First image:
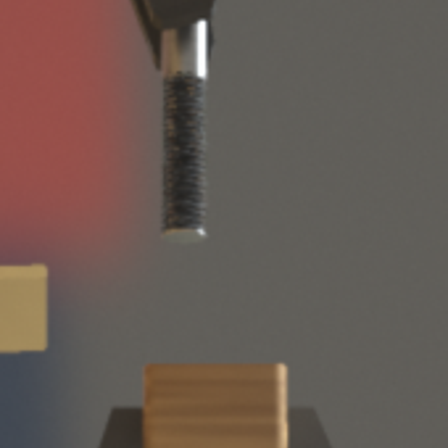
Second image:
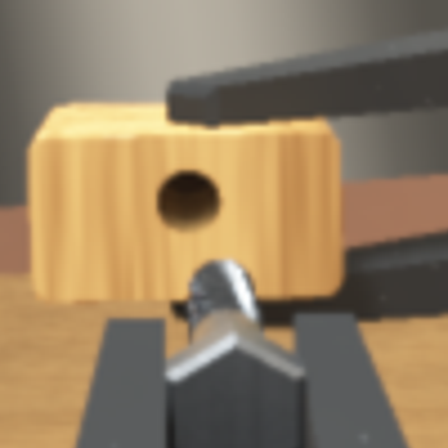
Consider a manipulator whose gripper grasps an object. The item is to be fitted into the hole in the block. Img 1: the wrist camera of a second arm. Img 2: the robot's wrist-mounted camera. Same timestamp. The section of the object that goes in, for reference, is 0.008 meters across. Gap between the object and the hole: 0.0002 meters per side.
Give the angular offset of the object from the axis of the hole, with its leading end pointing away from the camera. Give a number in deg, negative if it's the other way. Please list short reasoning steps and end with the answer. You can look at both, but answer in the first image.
Leading end at [184, 237]
30 mm back along its center line: [184, 73]
If it were straight, that would be at [184, 73]
The difference has a component of 0.0 px further from the camera
At about 2.34 px/mm, that's 0.0 / 2.34 = 0.0 mm
Its back end leans asin(0.0 / 30) = 0° that way
Final answer: 0

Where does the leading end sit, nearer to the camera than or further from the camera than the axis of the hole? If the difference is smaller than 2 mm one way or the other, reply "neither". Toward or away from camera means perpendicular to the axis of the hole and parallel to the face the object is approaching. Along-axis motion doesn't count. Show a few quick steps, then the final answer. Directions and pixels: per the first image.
Leading end at [184, 237], hole at [224, 382]
Gap along the axis ≈ 24.3 mm
Pushed straight in, it lands at [183, 379]
Its miss has a component of 3.1 px nearer to the camera
Scale that way ≈ 0.86 px/mm
Offset = 3.1 / 0.86 = 3.6 mm
Final answer: Nearer

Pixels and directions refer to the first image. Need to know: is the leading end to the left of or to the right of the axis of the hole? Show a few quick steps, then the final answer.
Leading end at [184, 237], hole at [224, 382]
Gap along the axis ≈ 24.3 mm
Pushed straight in, it lands at [183, 379]
Its miss has a component of 40.2 px to the left
Scale that way ≈ 5.99 px/mm
Offset = 40.2 / 5.99 = 6.7 mm
Final answer: Left
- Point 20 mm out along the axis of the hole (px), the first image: [223, 266]
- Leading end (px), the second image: [221, 290]
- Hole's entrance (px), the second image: [188, 201]
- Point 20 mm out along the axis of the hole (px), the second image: [189, 228]
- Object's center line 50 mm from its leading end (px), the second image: [234, 402]
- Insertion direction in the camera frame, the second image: [0.00, -0.10, 1.00]
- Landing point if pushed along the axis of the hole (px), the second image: [216, 252]

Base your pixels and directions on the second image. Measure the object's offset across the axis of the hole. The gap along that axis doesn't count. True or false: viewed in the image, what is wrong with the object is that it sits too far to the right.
True
